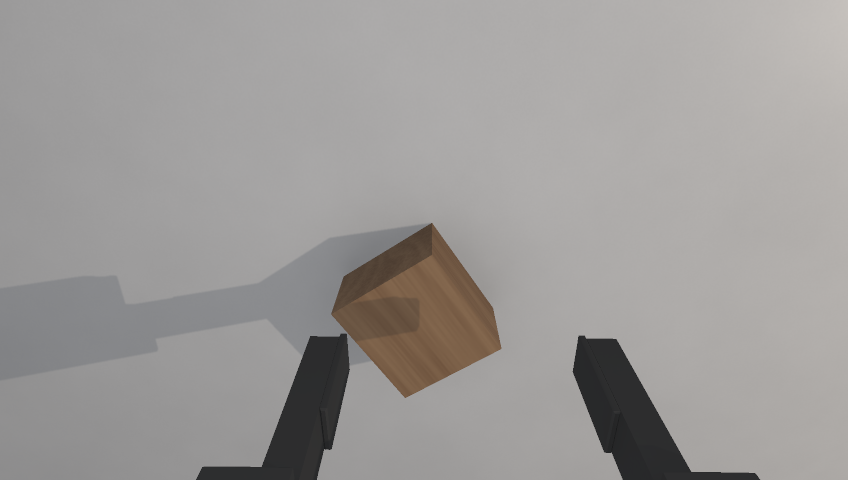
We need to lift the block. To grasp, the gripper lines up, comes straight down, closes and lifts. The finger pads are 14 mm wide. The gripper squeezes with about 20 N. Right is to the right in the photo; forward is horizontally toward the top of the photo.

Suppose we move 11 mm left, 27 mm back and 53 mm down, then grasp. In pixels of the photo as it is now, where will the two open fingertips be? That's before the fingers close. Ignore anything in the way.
[346, 324] and [508, 325]

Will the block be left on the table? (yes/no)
no

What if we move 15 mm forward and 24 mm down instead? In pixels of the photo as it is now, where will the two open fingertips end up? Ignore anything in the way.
[356, 271] and [561, 273]

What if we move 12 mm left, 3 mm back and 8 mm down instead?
[317, 342] and [532, 344]

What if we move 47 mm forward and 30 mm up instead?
[312, 263] and [641, 265]

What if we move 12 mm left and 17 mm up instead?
[296, 390] and [549, 393]

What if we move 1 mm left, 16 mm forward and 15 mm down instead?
[350, 281] and [567, 283]
